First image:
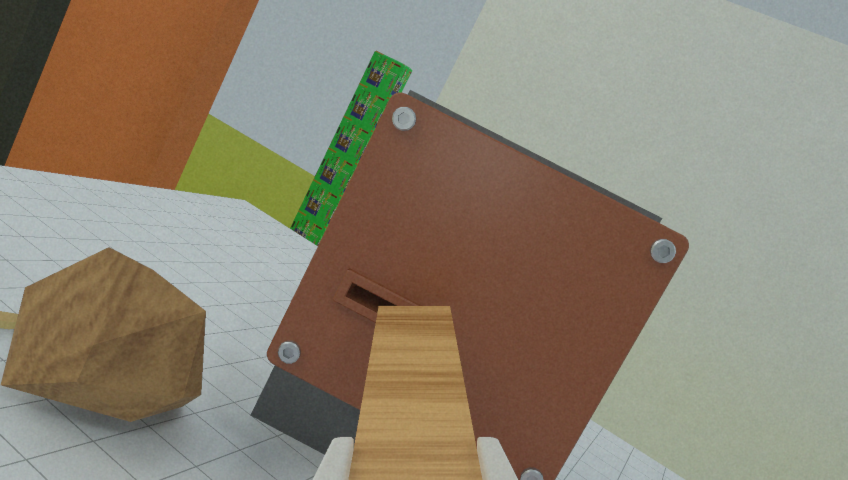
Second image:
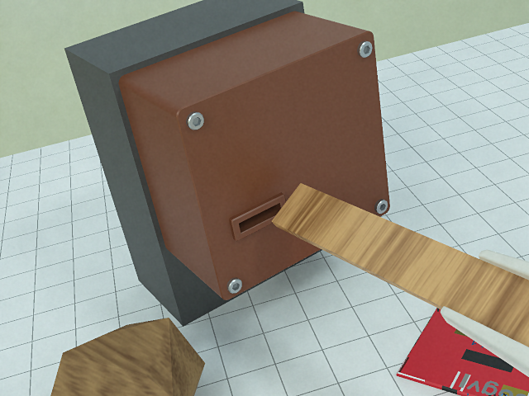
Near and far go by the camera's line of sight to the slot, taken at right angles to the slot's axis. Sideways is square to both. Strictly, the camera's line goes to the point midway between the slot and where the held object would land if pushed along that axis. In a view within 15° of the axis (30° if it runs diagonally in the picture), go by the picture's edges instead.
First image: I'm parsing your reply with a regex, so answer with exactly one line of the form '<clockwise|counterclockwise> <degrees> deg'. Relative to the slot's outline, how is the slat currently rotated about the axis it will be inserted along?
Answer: counterclockwise 27 deg
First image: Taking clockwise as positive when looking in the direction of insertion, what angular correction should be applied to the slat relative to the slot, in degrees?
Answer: 27°
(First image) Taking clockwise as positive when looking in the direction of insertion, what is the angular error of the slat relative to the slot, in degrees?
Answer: -27°
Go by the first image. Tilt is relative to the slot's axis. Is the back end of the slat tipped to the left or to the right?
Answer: right
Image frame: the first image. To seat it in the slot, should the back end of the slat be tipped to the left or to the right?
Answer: left
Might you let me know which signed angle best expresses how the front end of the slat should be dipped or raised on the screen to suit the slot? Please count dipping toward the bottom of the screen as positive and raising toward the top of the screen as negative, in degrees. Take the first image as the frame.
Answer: +3°
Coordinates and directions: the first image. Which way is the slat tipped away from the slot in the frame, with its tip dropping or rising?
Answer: rising
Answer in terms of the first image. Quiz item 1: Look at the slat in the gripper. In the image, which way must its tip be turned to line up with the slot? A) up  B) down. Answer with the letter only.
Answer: B
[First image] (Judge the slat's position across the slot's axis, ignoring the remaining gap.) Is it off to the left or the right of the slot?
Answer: right
